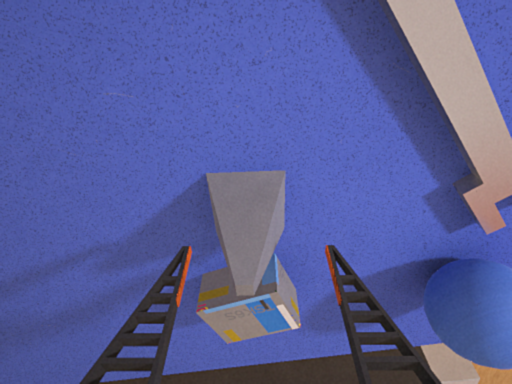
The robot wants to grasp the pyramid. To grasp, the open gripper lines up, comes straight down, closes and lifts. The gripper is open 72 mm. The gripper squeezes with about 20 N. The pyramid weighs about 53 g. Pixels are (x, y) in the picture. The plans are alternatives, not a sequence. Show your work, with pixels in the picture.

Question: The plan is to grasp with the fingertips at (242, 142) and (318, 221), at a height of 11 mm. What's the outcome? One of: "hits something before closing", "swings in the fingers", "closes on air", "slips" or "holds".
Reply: Way in: clear.
The fingers overlap it by 2 mm from their tips.
They meet a corner or a slope.
That's too steep for friction to hold.
Answer: slips

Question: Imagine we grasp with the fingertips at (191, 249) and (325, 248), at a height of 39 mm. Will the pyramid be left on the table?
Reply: Way in: clear.
The fingers overlap it by 26 mm from their tips.
Width at the pads: 23 mm
Once gripped, the pads press on it about 15° from head-on.
Weight: about 53 g
Center of mass: (247, 223), 0 mm horizontally from the middle of where it's gripped
The pads can hold that.
Answer: No.

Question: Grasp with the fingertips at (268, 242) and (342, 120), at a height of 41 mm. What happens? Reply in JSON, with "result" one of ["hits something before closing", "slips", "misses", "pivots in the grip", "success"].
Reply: Way in: a finger hits the pyramid at (261, 262).
Answer: {"result": "hits something before closing"}

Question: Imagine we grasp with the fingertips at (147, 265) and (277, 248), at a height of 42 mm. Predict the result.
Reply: Way in: clear.
The fingers overlap it by 23 mm from their tips.
Width at the pads: 22 mm
Once gripped, the pads press on it about 20° from head-on.
Weight: about 53 g
Center of mass: (247, 223), 1 mm horizontally from the middle of where it's gripped
The pads can hold that.
Answer: It's held firmly, and lifts cleanly.

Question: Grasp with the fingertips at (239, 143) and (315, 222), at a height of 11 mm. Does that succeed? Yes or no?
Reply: Way in: clear.
The fingers overlap it by 6 mm from their tips.
They only catch its edge, so the first finger pushes it aside.
Answer: No
